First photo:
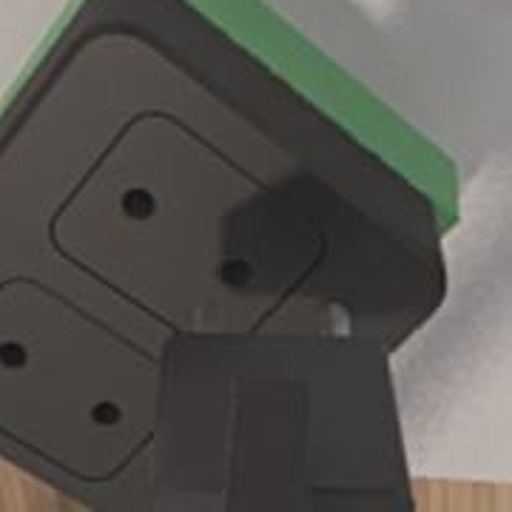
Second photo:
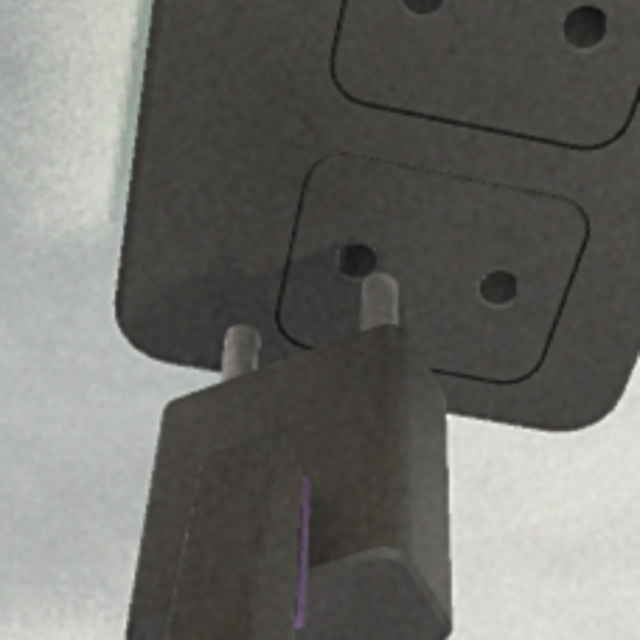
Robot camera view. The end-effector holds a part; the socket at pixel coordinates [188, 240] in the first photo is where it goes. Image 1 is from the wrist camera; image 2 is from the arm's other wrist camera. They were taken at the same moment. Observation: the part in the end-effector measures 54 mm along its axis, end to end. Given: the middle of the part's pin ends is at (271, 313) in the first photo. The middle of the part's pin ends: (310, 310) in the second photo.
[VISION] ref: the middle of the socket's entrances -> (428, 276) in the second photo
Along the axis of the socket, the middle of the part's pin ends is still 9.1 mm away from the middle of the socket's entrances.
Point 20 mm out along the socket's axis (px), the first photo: (180, 308)
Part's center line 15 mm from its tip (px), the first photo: (273, 365)
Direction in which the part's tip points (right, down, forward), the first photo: [-0.03, -0.60, 0.80]
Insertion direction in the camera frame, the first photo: [0.00, -0.63, 0.78]
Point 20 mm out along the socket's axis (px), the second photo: (432, 368)
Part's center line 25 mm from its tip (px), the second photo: (300, 445)
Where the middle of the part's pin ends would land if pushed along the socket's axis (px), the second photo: (312, 270)
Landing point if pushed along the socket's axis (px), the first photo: (272, 282)

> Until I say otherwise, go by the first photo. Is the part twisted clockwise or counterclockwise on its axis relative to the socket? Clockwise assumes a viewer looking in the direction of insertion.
Counterclockwise

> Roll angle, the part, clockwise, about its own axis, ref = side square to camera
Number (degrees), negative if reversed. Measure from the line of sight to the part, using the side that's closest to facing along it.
+4

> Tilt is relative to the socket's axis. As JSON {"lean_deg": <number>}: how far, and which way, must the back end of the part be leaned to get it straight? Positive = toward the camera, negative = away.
{"lean_deg": -2}

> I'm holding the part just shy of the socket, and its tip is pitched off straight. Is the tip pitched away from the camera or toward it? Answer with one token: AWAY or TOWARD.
AWAY

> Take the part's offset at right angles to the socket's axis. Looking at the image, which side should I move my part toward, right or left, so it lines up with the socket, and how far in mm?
Left, 13.5 mm

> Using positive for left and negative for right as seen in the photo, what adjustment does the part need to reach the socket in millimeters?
+13.5 mm

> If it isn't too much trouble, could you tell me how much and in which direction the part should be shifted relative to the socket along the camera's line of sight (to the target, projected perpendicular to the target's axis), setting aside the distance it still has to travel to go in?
6.5 mm toward the camera
